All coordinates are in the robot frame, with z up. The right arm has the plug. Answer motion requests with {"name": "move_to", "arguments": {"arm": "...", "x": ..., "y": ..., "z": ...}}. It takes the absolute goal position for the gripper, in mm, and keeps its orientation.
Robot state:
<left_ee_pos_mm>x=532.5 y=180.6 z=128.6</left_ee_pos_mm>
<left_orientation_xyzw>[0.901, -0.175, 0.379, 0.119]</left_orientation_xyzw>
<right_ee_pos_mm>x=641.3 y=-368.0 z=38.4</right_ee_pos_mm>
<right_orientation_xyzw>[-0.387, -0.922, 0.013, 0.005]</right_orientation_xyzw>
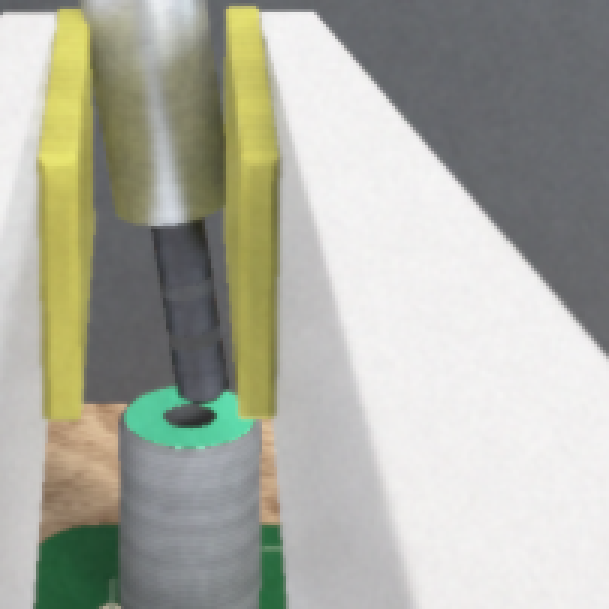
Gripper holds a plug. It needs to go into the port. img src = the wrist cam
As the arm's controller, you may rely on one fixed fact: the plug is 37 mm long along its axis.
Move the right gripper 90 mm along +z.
{"name": "move_to", "arguments": {"arm": "right", "x": 641.3, "y": -368.0, "z": 128.4}}
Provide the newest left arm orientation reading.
[0.901, -0.175, 0.379, 0.119]
